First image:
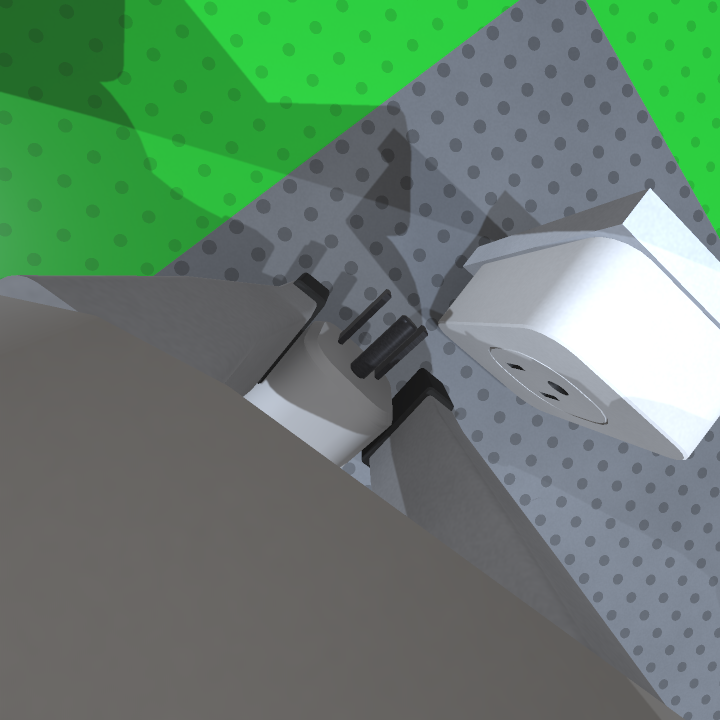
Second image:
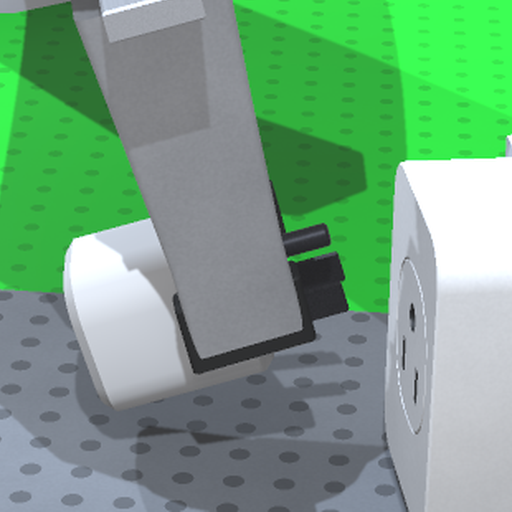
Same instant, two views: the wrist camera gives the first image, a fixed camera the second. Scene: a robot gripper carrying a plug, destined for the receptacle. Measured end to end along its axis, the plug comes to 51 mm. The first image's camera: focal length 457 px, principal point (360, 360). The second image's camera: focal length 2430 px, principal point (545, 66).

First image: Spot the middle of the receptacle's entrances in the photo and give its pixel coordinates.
(543, 384)
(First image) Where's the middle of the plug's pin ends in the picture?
(409, 315)
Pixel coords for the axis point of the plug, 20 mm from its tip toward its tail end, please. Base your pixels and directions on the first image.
(348, 372)
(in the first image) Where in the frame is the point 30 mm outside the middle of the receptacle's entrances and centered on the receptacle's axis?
(469, 480)
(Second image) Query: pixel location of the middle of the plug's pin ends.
(336, 258)
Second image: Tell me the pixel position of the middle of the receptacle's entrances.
(411, 345)
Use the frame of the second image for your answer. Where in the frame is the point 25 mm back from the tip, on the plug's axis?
(215, 291)
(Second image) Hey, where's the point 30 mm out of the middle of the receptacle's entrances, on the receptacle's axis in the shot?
(250, 354)
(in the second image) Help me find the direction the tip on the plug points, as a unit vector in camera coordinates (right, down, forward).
[0.96, -0.26, 0.03]
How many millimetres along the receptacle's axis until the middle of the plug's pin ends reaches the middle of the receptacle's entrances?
8 mm
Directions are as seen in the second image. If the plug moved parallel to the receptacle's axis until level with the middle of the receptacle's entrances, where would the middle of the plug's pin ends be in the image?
(377, 256)
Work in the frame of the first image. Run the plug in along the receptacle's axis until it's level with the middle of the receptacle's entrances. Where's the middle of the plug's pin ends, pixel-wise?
(431, 287)
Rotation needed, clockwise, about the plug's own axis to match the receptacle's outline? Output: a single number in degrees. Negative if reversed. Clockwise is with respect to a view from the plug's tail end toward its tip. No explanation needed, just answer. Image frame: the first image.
0
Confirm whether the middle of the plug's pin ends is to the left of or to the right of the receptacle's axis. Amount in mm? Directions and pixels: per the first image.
35 mm left
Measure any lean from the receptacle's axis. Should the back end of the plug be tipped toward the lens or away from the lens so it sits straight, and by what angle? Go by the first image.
Toward the lens, 14°
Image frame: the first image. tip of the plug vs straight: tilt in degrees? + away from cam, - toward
-14°
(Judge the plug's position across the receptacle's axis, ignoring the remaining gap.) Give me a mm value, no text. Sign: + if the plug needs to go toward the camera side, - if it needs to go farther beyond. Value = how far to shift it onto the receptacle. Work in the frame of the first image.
-14
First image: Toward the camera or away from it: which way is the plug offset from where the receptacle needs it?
Toward
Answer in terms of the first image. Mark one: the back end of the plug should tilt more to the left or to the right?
right
